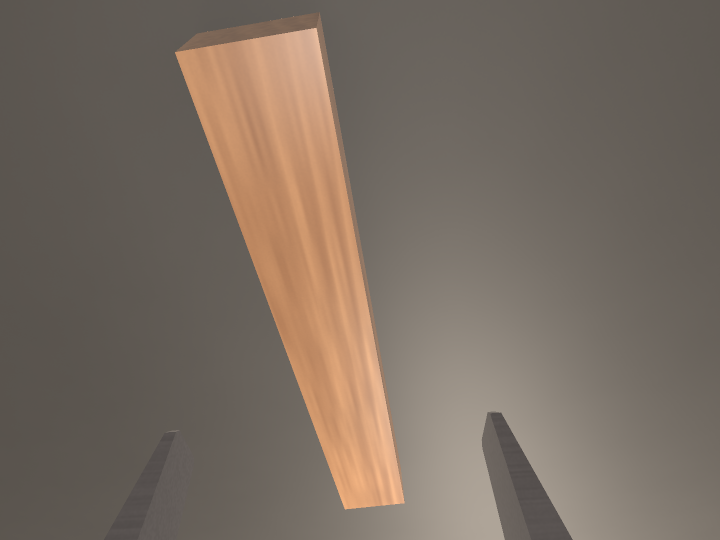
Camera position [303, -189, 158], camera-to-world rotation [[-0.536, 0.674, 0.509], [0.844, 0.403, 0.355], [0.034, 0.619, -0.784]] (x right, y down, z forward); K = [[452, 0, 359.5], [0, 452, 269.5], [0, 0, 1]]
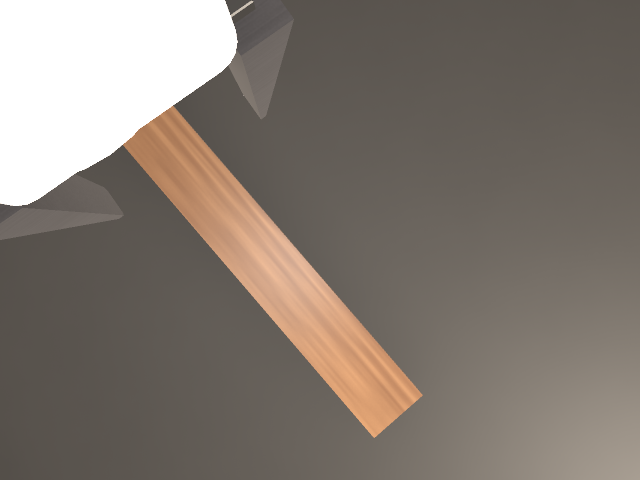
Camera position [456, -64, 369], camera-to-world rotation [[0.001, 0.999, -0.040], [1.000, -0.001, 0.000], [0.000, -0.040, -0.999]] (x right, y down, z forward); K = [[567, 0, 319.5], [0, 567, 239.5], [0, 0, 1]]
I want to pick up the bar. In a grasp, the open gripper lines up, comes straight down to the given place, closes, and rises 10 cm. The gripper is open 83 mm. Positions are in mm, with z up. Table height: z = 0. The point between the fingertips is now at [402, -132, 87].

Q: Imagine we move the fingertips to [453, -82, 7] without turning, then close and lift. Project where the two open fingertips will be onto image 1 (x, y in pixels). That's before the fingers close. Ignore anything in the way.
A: [289, 372] and [450, 362]

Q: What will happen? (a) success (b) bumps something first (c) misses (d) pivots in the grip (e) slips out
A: a

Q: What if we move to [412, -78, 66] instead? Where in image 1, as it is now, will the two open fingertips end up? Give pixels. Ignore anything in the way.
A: [336, 442] and [561, 429]

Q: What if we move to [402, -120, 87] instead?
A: [227, 454] and [515, 437]
